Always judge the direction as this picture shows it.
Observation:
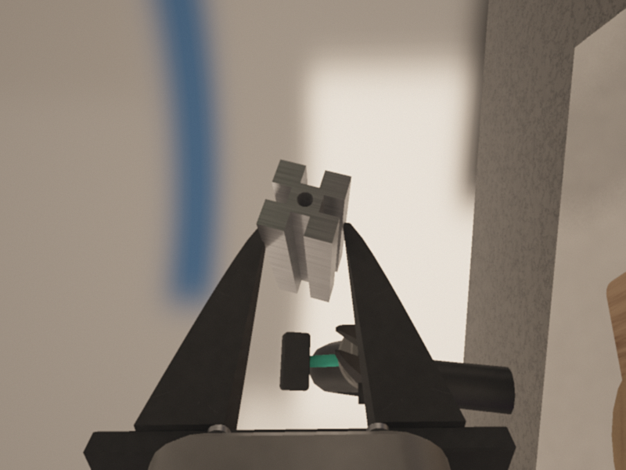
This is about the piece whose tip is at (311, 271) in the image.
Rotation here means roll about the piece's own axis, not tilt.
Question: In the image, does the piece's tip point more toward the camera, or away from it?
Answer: away
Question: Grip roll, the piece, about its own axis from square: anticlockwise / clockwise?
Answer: clockwise
